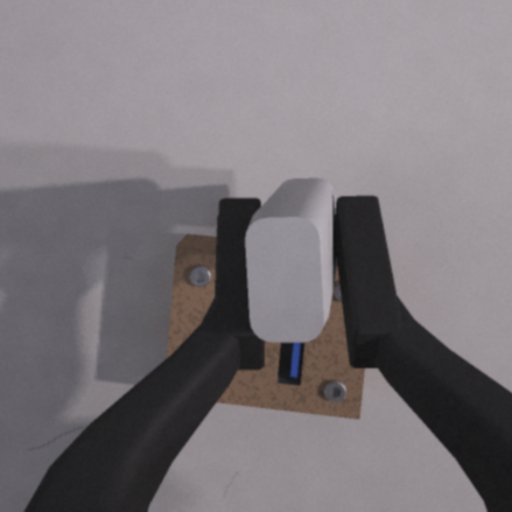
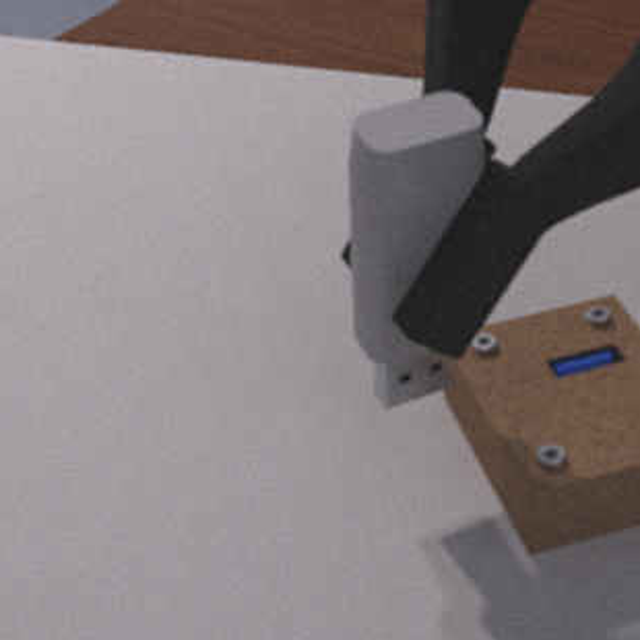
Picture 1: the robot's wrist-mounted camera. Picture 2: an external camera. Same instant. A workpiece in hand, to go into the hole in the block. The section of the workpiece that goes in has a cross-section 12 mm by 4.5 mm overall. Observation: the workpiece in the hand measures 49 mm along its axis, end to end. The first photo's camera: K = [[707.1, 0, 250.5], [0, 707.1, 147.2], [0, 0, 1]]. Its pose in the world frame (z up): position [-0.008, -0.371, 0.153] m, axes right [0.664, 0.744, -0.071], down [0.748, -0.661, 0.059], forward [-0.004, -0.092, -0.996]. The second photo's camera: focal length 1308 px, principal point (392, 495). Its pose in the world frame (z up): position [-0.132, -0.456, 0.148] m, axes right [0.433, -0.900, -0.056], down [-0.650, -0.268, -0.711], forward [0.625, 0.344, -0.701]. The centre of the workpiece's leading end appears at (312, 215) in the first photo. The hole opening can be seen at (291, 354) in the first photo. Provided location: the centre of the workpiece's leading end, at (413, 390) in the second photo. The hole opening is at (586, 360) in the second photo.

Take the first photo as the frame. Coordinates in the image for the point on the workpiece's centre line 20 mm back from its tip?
(303, 235)
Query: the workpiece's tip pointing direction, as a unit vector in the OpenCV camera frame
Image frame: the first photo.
[0.16, -0.08, 0.98]
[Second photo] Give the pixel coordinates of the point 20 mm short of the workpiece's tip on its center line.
(415, 292)
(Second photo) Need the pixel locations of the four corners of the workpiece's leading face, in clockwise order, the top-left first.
(373, 393), (441, 369), (454, 387), (385, 411)
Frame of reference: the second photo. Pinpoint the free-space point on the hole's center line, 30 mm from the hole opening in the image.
(596, 199)
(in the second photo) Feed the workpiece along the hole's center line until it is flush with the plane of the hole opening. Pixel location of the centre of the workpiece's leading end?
(414, 397)
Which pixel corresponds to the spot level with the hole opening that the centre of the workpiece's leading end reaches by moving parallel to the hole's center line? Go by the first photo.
(312, 214)
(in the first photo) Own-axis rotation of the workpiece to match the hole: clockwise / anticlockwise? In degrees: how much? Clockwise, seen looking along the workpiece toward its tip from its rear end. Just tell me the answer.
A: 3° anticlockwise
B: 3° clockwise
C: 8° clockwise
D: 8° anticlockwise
C
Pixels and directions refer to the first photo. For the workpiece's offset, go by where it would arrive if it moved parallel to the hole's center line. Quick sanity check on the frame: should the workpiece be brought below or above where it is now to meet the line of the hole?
Below
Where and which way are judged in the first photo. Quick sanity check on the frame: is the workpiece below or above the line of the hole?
Above
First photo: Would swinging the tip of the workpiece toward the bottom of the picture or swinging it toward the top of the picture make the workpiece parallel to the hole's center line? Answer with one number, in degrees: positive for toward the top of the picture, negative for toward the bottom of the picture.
-1
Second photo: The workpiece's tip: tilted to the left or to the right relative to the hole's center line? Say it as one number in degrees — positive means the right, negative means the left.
-3
